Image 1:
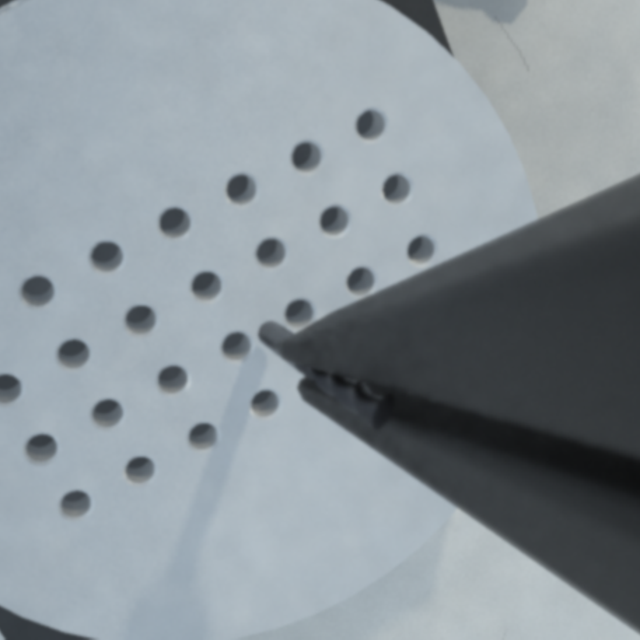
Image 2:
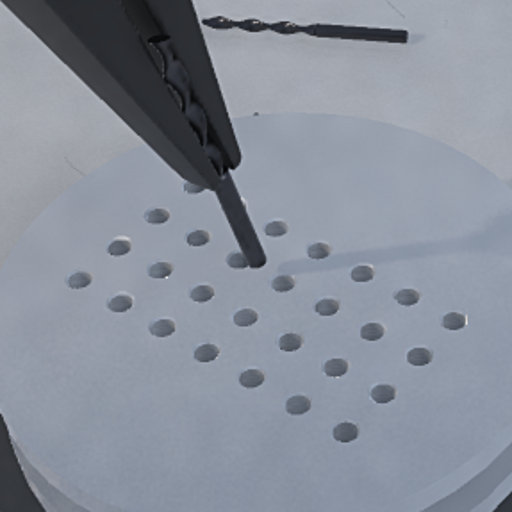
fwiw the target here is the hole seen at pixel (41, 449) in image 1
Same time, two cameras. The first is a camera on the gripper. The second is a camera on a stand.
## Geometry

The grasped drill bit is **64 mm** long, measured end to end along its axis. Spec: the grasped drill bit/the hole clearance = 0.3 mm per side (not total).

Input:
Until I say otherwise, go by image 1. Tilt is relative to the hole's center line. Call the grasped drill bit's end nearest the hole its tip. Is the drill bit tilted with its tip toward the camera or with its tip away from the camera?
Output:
It's tilted 12° with its tip away from the camera.
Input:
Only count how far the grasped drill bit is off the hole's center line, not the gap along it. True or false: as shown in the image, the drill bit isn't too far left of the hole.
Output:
True
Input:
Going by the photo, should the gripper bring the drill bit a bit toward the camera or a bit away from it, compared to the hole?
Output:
A bit away from the camera, 4.9 mm.
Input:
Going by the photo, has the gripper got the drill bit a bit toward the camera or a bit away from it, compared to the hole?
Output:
A bit toward the camera, 4.9 mm.
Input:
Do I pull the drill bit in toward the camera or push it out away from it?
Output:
Push it out away from the camera, 4.9 mm.
